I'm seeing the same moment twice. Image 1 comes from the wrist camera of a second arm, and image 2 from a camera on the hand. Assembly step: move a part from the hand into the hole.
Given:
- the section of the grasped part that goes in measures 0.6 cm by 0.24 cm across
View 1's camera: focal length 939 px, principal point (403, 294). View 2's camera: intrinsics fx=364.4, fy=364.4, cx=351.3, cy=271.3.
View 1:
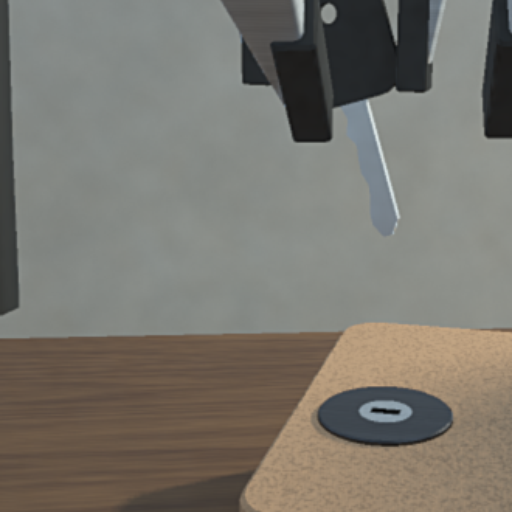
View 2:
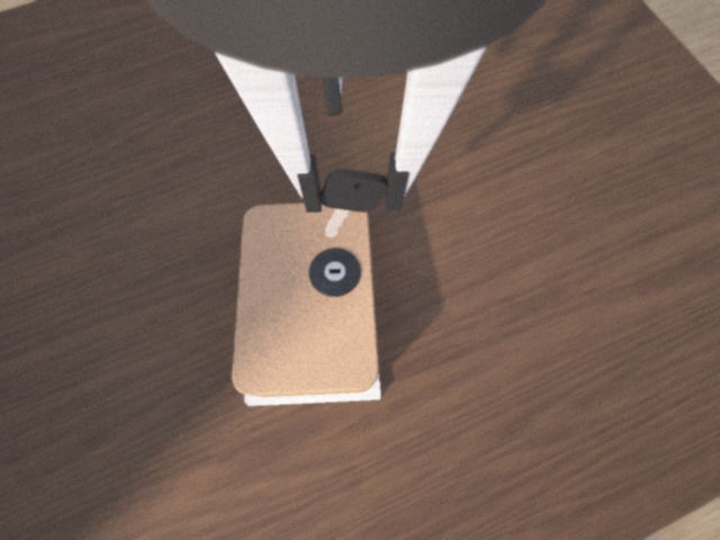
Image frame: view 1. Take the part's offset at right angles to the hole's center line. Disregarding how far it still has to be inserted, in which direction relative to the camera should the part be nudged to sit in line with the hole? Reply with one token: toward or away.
away
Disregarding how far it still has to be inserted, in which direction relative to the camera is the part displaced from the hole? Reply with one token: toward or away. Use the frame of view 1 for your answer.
toward
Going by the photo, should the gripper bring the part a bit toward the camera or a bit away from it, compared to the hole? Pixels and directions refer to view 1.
A bit away from the camera, 2.5 mm.
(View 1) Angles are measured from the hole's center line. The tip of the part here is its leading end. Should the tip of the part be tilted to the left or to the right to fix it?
The tip should be tilted to the left.
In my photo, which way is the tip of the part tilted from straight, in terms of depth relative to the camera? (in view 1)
Toward the camera
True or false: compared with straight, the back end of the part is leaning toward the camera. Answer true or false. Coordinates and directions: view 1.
false
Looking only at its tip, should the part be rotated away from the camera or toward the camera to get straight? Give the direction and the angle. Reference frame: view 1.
Away from the camera, 5°
